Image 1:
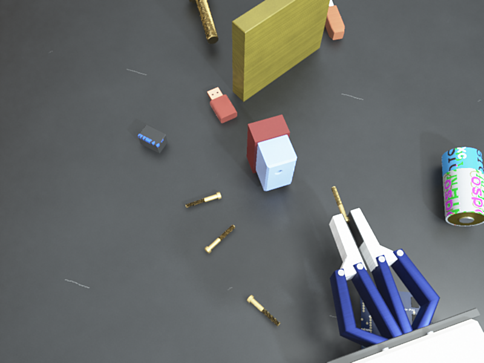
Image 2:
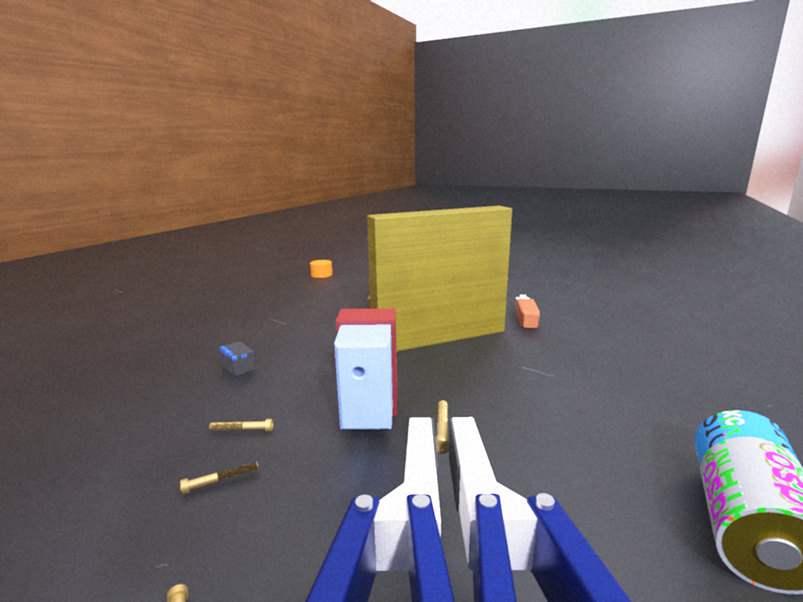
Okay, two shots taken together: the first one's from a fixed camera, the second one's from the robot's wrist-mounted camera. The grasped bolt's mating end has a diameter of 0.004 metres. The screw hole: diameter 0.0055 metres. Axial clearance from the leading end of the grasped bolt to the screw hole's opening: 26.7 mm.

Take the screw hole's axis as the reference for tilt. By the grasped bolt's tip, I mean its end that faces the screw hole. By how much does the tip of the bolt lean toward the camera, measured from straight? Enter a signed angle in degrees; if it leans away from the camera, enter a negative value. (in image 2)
-5°
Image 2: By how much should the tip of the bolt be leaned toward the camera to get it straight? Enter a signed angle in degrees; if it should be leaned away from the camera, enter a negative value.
5°
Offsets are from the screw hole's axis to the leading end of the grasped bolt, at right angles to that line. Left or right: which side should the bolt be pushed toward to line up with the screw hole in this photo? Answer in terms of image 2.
left
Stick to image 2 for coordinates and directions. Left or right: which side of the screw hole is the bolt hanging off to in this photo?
right
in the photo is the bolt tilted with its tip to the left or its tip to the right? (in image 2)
right
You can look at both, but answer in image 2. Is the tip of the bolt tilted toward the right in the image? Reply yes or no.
yes
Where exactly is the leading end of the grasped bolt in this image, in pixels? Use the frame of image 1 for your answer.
(333, 187)
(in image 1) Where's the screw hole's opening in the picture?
(278, 172)
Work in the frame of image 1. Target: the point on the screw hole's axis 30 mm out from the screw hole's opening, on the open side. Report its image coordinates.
(291, 203)
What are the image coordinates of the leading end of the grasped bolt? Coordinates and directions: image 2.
(442, 404)
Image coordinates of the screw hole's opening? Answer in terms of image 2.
(358, 373)
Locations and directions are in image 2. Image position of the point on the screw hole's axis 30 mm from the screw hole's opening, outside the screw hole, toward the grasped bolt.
(351, 407)
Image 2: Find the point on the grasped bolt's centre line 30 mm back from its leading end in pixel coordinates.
(441, 443)
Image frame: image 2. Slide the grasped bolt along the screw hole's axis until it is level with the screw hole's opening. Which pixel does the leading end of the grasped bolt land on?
(438, 374)
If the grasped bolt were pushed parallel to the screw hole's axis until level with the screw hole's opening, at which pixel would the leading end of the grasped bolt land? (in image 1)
(320, 160)
